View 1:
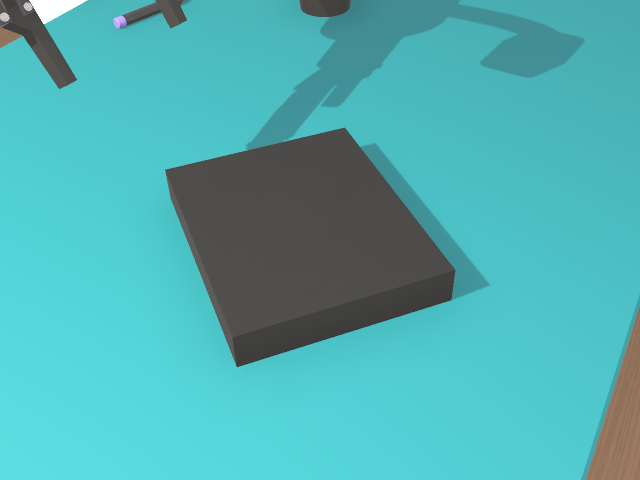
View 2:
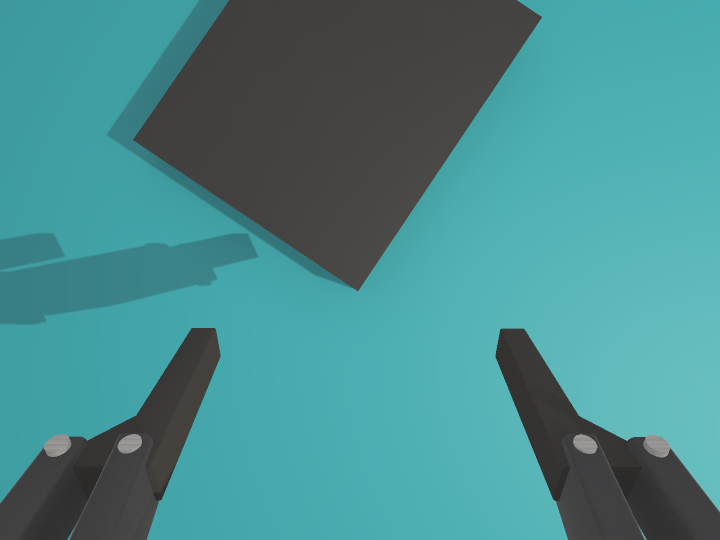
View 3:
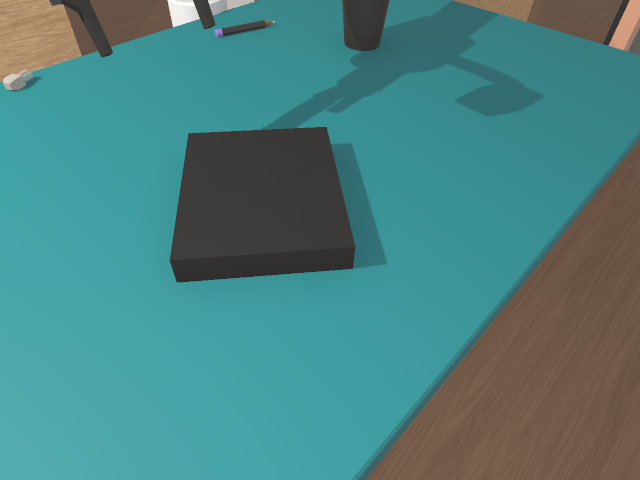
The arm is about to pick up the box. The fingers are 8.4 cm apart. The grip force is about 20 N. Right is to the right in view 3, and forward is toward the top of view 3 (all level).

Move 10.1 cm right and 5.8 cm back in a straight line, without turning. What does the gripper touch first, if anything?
Nothing
